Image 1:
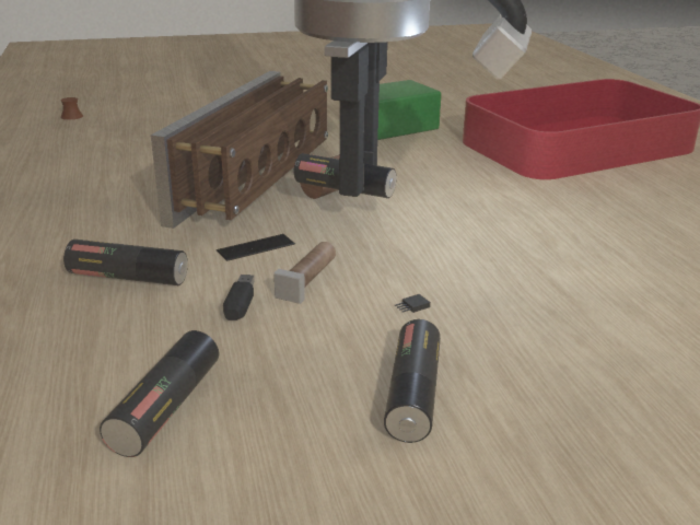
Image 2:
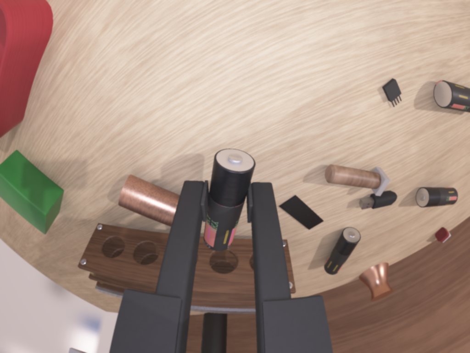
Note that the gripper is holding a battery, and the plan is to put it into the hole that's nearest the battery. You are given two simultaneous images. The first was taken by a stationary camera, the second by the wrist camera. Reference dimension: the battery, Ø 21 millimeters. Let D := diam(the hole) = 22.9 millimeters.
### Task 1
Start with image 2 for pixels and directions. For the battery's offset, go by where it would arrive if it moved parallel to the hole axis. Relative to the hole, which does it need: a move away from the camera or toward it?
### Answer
toward

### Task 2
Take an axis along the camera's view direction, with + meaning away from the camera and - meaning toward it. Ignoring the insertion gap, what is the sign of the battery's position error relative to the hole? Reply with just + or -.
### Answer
+

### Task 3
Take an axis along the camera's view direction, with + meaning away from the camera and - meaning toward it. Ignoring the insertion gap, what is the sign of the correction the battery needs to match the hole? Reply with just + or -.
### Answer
-

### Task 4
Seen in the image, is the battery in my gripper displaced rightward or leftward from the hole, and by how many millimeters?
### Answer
Leftward, 4.5 mm

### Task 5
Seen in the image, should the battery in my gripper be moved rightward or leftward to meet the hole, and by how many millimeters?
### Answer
Rightward, 4.5 mm

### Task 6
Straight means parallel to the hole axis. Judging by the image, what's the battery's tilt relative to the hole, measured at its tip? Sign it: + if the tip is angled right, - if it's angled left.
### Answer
-6°
